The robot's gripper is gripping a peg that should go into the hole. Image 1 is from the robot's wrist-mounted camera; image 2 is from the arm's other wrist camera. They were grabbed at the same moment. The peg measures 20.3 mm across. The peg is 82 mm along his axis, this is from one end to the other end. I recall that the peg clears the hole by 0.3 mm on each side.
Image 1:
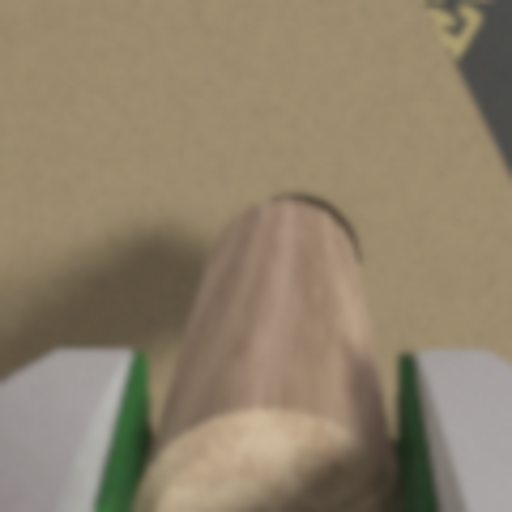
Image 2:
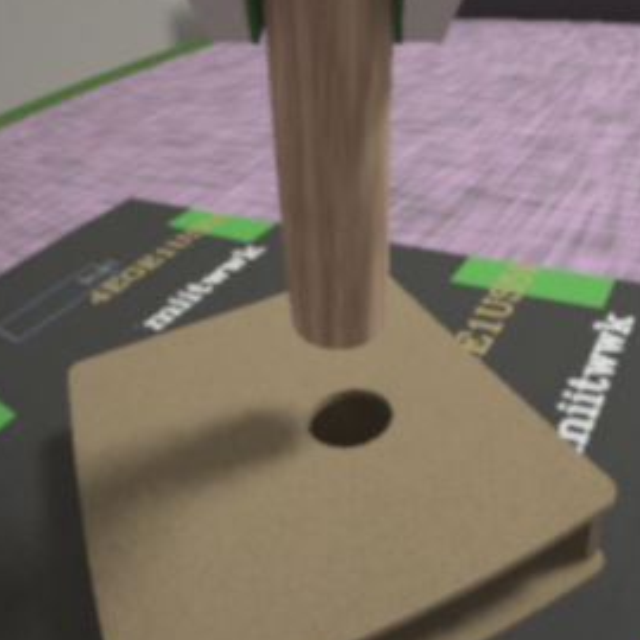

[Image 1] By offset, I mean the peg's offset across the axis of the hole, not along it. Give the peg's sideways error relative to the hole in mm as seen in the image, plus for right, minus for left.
+2.3 mm
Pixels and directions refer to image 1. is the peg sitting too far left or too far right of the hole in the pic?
too far right
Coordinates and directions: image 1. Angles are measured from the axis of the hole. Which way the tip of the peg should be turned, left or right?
It should be turned to the right.
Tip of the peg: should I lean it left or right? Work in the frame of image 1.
Right.
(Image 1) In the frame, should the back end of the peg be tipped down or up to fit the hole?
up
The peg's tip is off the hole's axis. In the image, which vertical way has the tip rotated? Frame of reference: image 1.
Up
